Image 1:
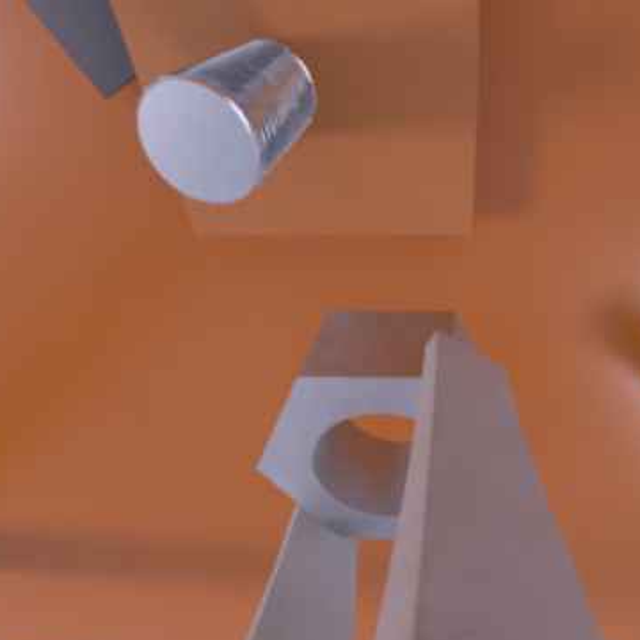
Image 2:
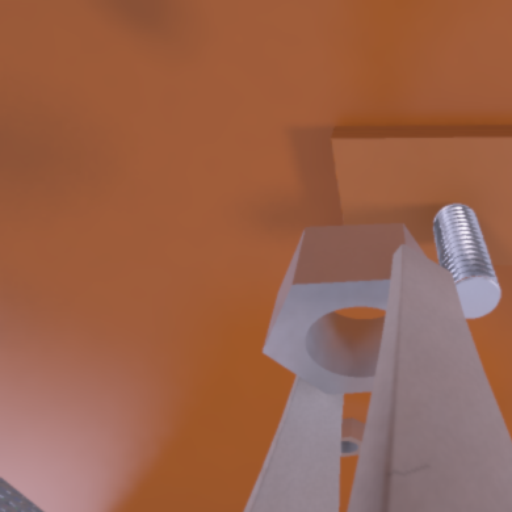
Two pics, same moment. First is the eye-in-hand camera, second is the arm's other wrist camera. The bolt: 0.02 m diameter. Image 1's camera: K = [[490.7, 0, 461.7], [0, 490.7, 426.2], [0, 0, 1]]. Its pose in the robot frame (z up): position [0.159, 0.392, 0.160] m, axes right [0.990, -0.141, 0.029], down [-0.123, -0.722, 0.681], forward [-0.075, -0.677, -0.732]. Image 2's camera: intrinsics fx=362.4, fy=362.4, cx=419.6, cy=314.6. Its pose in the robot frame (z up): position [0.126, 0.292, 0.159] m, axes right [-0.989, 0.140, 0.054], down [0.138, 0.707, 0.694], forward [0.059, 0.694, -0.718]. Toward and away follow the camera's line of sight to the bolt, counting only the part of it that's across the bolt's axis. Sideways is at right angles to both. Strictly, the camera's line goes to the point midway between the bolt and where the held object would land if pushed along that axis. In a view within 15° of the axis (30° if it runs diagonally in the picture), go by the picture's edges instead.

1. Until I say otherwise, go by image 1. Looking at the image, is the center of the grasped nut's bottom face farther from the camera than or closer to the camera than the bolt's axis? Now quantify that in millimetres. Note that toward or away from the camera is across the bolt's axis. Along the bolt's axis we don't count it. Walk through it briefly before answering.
Image 1: leading end at (399, 396), bolt at (198, 145)
Image 2: leading end at (363, 287), bolt at (473, 299)
Let g be the gap along the axis, d the offset away from image 1's camera, and s the offset to the right in image 1
s ≈ 44.3 mm
In image 1 it looks -0.2 mm out along the axis: 0.45 g + 0.79 d - 0.43 s = -0.2
In image 2 it looks -8.5 mm out along the axis: 0.68 g - 0.47 d - 0.56 s = -8.5
Solving: g = 29.0 mm, d = 7.3 mm
Answer: Farther, 7.3 mm
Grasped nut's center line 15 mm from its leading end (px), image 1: (388, 460)
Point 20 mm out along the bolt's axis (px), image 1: (145, 184)
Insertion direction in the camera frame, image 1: [-0.03, -0.68, 0.73]
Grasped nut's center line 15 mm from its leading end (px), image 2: (362, 337)
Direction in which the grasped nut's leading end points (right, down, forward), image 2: [-0.09, -0.71, 0.69]
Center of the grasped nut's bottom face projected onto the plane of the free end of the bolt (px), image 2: (369, 221)
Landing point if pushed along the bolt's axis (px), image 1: (408, 309)
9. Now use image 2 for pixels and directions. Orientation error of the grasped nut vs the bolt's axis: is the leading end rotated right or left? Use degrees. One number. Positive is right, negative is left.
-2
